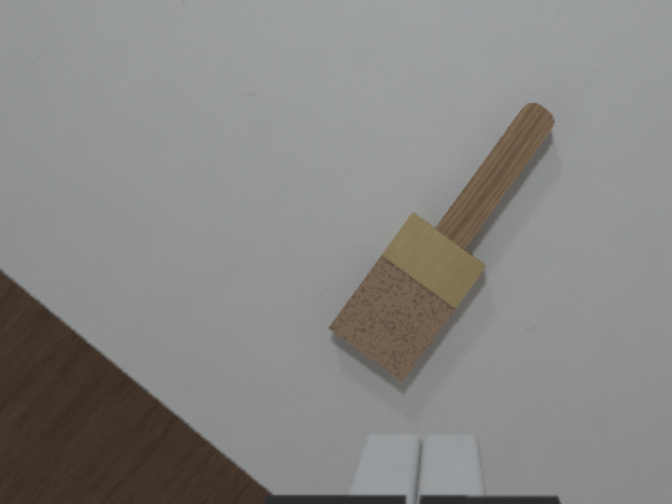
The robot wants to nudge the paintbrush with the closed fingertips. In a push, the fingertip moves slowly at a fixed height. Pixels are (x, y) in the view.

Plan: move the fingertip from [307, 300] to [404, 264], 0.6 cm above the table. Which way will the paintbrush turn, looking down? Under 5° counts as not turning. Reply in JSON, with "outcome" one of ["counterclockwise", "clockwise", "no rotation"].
{"outcome": "counterclockwise"}
